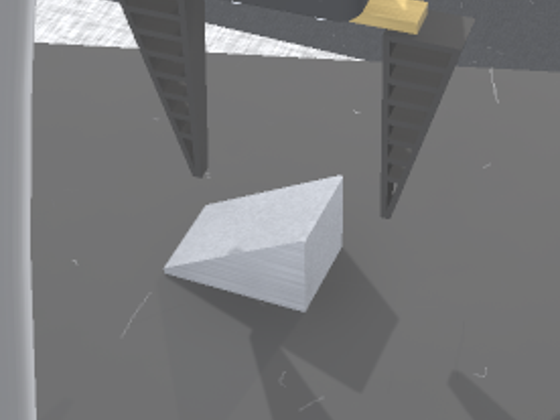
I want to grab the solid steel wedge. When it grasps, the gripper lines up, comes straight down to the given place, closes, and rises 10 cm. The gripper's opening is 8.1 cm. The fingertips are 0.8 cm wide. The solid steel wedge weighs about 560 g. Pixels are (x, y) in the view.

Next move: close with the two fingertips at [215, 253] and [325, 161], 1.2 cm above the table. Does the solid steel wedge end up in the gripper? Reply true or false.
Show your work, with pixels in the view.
Way in: a finger hits the solid steel wedge at [221, 247].
Answer: false
